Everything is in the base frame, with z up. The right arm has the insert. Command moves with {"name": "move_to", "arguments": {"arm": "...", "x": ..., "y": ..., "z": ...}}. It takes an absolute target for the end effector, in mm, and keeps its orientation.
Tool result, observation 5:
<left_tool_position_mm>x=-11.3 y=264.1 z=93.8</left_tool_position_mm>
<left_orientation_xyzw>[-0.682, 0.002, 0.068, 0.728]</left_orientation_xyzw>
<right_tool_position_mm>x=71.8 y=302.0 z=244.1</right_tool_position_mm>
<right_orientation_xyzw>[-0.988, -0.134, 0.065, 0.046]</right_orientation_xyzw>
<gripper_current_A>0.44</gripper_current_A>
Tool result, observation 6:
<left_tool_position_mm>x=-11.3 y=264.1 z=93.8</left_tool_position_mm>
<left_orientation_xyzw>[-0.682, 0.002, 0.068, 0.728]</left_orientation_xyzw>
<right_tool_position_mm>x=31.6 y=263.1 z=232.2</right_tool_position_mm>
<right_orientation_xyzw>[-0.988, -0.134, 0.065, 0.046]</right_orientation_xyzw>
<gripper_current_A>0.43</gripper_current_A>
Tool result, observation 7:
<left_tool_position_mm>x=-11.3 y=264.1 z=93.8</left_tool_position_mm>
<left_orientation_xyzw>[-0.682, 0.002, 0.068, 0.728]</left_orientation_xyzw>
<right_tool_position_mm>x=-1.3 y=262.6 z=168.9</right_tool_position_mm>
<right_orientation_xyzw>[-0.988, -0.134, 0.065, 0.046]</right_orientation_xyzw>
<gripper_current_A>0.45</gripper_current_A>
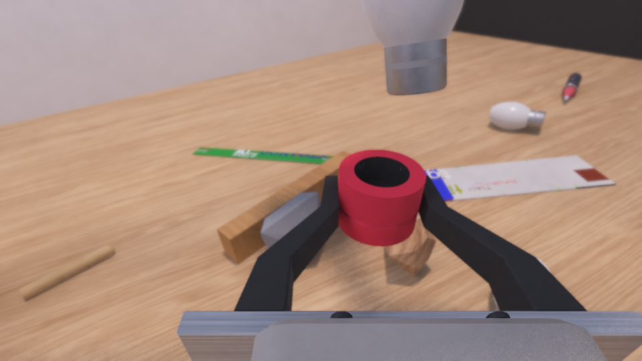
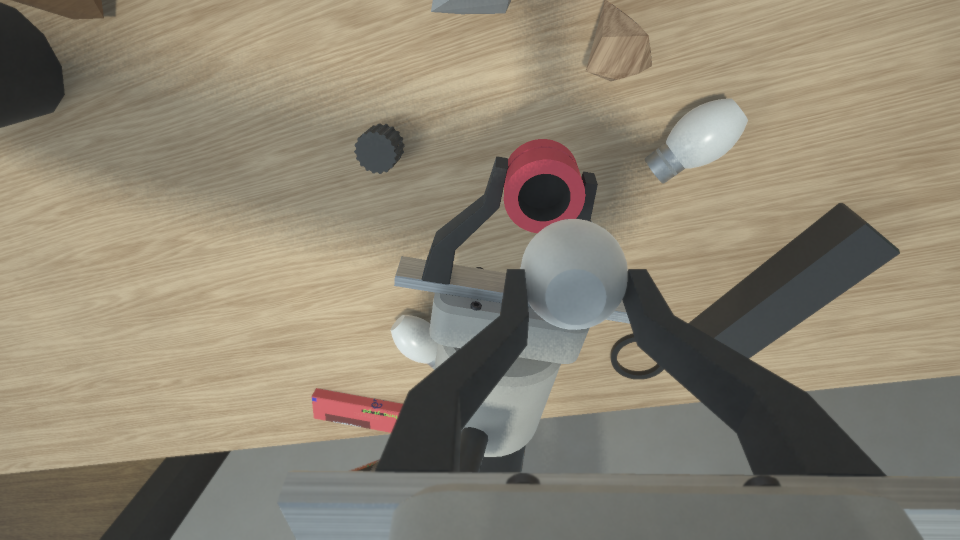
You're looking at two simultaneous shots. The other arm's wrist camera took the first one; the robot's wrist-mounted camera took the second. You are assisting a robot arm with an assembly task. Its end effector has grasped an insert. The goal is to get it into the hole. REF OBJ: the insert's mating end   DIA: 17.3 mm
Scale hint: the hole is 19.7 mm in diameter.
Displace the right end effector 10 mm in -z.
{"name": "move_to", "arguments": {"arm": "right", "x": -1.3, "y": 262.6, "z": 158.9}}
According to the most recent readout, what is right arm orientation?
[-0.988, -0.134, 0.065, 0.046]
